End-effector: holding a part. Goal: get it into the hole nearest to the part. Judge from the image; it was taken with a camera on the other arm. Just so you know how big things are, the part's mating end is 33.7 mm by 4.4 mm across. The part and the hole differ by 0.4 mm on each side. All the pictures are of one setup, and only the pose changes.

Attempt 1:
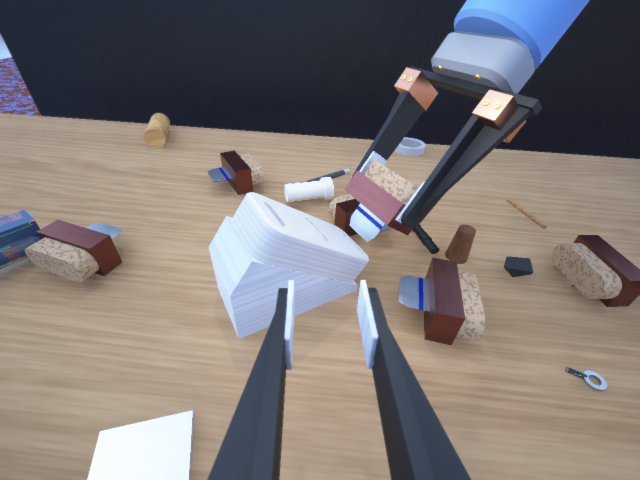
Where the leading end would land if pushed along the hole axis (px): (352, 243)

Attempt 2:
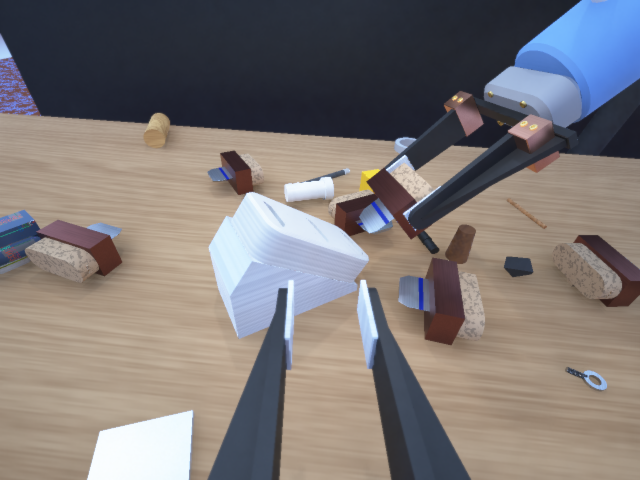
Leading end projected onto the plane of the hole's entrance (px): (352, 243)
